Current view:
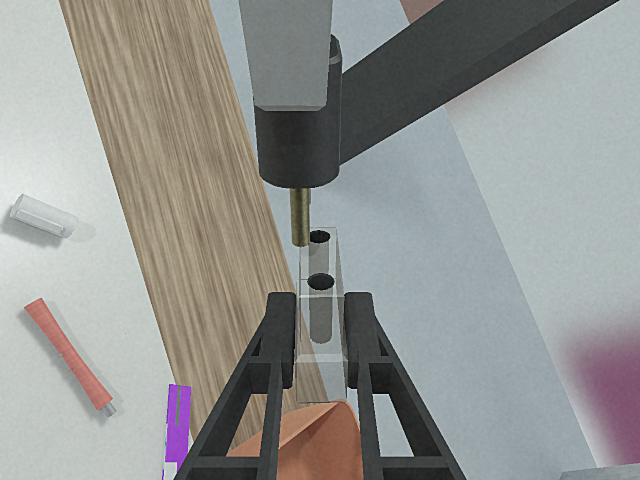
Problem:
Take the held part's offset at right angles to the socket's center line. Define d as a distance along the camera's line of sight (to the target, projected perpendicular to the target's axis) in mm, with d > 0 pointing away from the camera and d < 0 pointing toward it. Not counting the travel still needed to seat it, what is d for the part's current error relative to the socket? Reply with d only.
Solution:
8
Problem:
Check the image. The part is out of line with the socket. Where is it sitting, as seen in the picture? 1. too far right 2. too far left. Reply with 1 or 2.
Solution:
2
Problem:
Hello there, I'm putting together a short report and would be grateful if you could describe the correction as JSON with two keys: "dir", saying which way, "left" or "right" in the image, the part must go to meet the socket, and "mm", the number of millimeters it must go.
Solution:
{"dir": "right", "mm": 4}
